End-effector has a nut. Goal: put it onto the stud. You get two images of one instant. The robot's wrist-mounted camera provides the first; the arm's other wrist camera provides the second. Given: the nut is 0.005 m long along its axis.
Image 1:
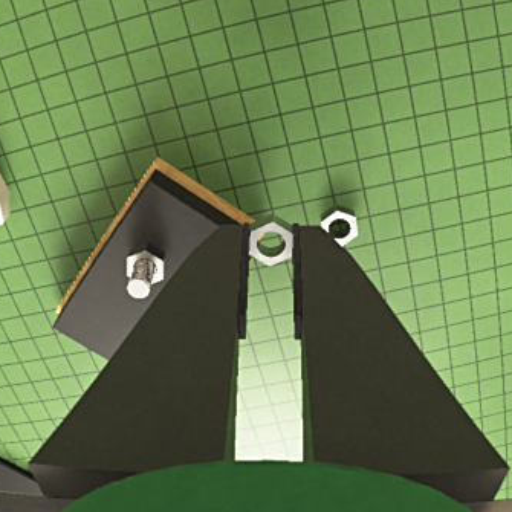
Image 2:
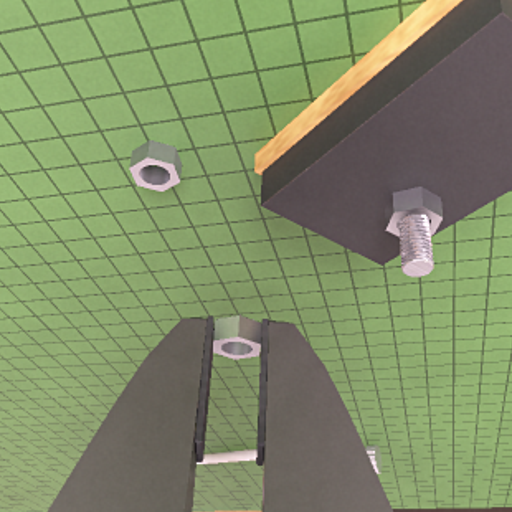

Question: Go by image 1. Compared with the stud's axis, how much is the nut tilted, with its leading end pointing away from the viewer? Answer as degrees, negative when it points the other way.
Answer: 2
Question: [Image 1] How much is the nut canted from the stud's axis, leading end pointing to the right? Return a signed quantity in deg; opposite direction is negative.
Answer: 0
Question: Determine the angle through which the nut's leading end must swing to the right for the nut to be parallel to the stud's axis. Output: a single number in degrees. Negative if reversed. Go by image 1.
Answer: 0
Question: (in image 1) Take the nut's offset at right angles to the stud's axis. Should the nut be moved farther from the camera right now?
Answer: Yes
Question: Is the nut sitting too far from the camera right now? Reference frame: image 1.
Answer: No
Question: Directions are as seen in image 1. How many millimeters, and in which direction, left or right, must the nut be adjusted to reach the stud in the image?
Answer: 29 mm, left
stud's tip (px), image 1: (138, 289)
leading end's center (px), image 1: (271, 234)
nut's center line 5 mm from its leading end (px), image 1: (271, 244)
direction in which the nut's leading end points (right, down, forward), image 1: [-0.02, -0.41, 0.91]
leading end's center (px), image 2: (238, 326)
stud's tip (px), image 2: (417, 268)
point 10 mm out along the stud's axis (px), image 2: (421, 315)
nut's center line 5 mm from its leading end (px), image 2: (236, 348)
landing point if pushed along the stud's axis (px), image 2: (239, 308)
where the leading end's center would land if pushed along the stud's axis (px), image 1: (271, 226)
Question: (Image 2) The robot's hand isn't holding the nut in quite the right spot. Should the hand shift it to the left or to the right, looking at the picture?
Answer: It should shift it to the right.
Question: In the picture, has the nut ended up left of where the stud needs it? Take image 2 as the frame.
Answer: Yes
